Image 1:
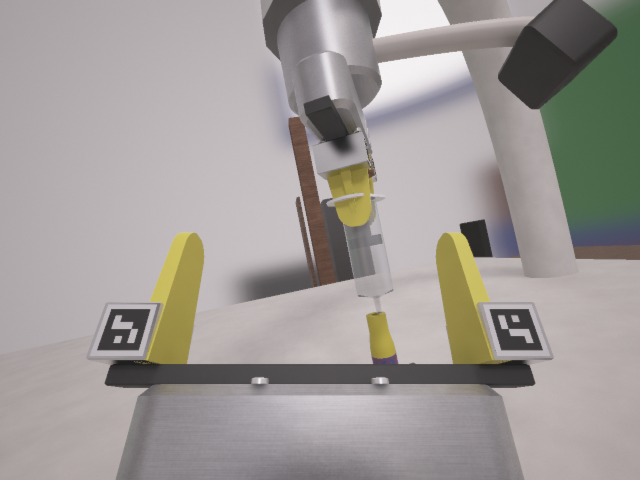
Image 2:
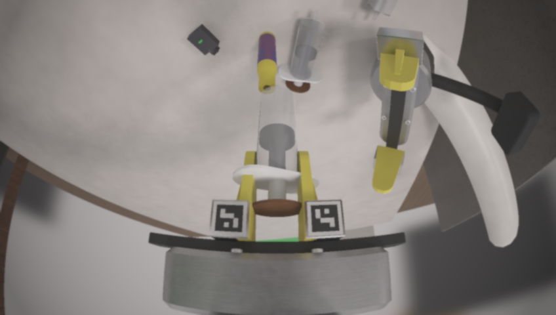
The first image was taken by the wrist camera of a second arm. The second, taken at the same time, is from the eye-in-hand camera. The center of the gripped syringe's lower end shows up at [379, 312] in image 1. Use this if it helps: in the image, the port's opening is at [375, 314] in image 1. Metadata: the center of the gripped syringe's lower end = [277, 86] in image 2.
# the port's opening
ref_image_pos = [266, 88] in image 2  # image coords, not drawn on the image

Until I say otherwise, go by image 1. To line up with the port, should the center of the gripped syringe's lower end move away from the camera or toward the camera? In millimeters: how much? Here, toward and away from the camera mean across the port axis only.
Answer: 7.6 mm away
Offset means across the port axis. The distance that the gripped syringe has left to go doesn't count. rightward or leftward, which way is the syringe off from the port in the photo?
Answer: rightward
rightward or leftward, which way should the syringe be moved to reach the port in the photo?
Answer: leftward
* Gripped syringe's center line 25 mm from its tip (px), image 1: [371, 272]
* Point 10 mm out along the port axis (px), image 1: [372, 299]
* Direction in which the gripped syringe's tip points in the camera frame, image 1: [0.19, 0.98, -0.06]
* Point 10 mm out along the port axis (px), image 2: [266, 97]
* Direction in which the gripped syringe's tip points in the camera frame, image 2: [0.00, -0.87, 0.50]
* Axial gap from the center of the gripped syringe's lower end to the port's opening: 2.6 mm
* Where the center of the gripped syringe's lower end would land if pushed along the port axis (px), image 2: [276, 84]
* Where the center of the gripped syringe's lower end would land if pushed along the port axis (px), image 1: [380, 316]
